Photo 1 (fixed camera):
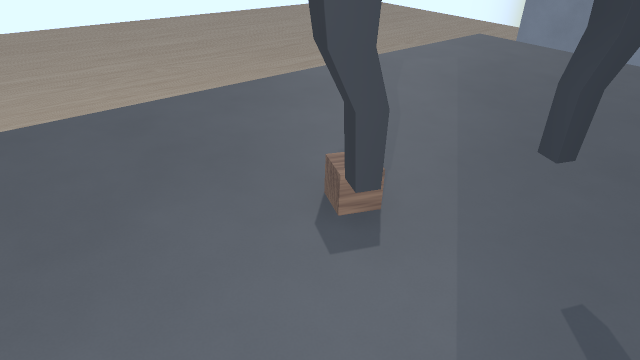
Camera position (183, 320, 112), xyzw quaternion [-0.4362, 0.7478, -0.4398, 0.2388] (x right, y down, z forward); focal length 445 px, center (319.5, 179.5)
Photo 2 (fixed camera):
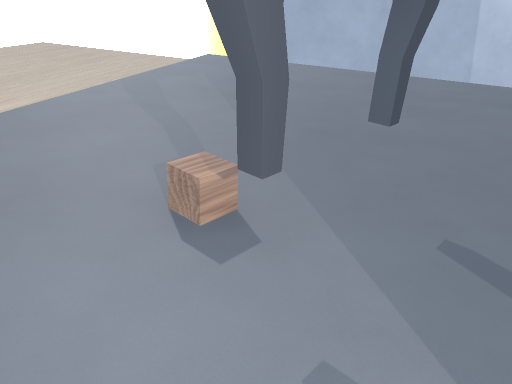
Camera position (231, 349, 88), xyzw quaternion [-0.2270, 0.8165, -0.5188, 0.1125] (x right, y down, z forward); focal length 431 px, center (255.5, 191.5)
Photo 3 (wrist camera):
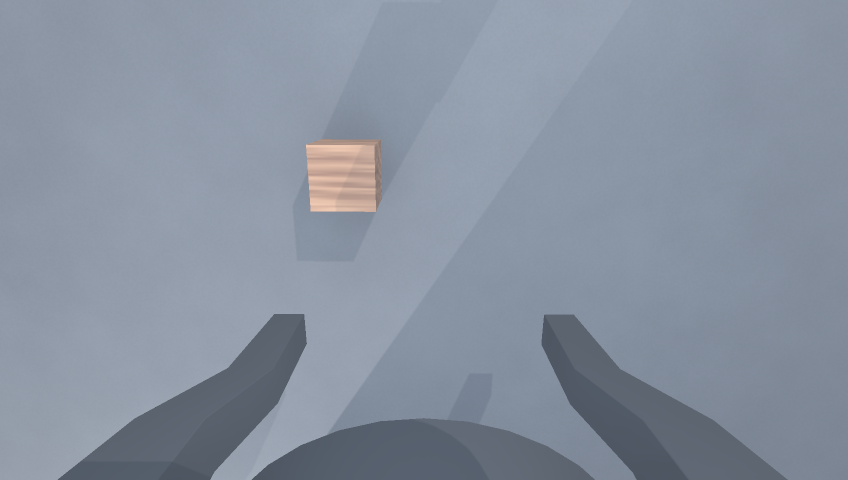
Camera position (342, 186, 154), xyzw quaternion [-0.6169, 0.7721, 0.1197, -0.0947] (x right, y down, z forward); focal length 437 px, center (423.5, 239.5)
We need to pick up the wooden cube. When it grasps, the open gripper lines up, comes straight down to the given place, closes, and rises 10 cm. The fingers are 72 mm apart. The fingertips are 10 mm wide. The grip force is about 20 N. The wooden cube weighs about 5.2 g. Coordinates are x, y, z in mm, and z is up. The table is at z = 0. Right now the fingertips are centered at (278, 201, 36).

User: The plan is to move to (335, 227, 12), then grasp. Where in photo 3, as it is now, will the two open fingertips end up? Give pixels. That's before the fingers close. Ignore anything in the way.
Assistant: (194, 152) and (418, 153)

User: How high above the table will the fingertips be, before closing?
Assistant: 12 mm

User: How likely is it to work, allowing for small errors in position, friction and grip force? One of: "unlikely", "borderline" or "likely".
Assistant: likely
